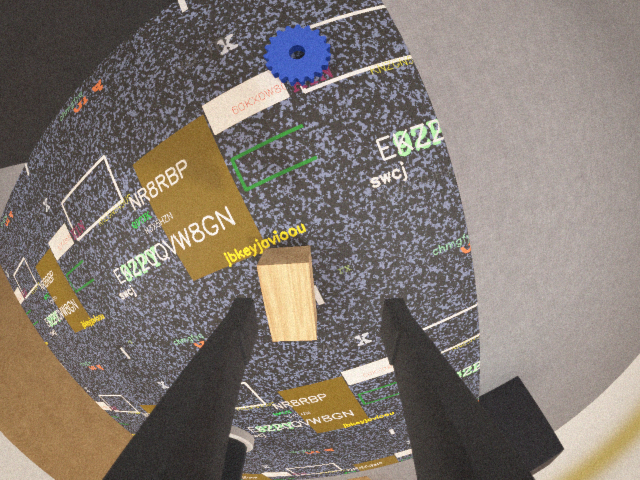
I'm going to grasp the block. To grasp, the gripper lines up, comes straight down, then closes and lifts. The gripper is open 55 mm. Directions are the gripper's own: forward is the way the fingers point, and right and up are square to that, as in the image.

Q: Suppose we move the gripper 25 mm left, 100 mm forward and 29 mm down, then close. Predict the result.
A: It's held firmly, and lifts cleanly.

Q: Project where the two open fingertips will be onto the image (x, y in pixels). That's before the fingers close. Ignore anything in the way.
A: (256, 270) and (322, 271)

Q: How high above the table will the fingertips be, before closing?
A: 31 mm

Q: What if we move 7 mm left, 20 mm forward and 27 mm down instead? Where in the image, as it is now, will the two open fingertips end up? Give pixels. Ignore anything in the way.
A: (258, 331) and (356, 332)

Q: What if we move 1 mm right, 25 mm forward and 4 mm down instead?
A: (268, 294) and (373, 294)

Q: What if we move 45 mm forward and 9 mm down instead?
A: (273, 282) and (364, 282)

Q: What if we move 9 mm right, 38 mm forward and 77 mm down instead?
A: (293, 368) and (369, 367)
